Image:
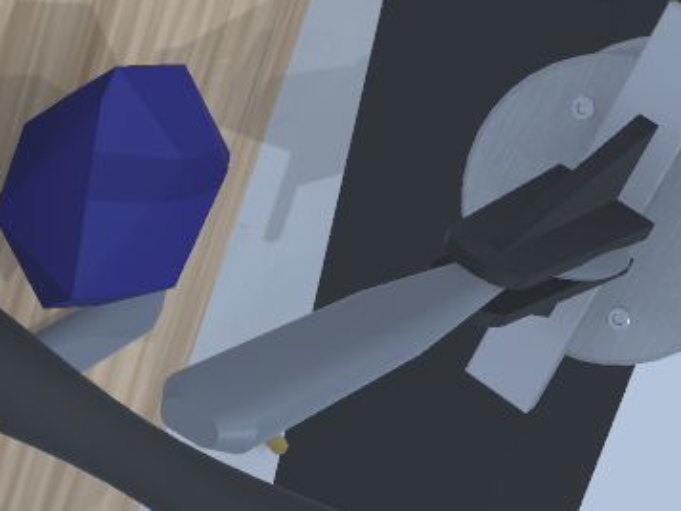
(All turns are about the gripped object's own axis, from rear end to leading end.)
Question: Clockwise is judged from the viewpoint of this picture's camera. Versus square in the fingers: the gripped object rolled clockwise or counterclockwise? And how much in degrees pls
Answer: Counterclockwise, 7°
